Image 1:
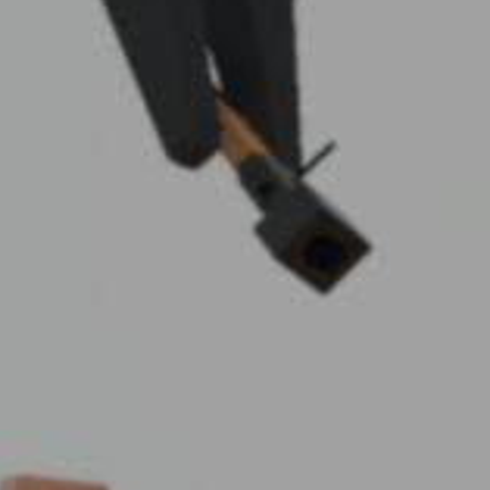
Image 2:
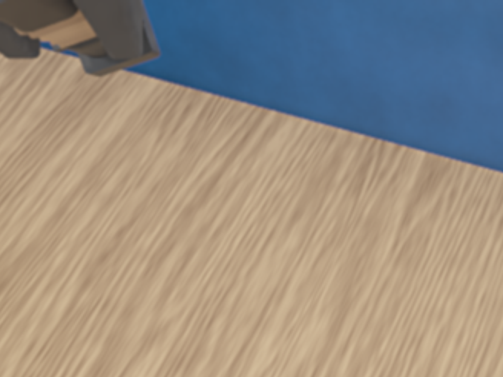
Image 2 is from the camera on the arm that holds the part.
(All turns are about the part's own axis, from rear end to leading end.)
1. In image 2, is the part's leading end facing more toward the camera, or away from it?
away

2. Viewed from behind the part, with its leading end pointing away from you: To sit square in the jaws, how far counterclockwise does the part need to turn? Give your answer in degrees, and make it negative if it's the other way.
-17

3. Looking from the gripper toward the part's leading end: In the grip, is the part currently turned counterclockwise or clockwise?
counterclockwise
